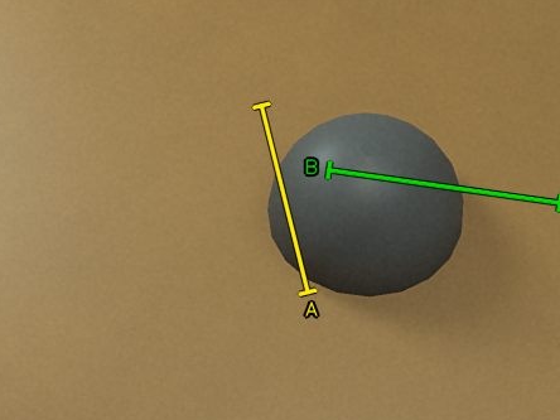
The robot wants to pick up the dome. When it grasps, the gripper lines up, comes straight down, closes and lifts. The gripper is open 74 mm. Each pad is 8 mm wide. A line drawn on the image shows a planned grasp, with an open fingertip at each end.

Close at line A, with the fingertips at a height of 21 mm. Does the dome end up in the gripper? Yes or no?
No
